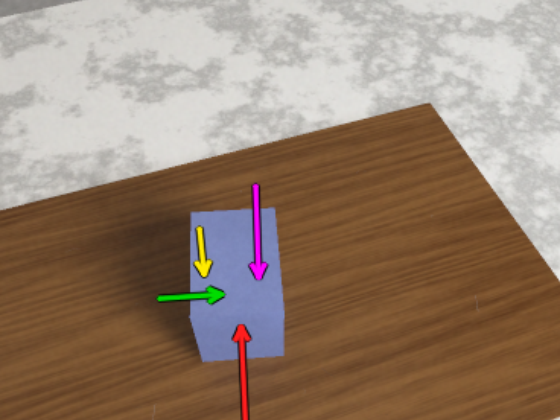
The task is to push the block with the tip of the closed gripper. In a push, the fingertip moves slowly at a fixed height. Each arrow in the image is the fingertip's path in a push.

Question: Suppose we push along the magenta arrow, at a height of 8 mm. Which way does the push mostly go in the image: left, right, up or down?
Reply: down

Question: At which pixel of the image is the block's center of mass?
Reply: (238, 285)

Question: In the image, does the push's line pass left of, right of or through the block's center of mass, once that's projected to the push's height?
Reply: Right of it

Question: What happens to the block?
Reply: It slides, and turns clockwise by about 15° (seen from above).
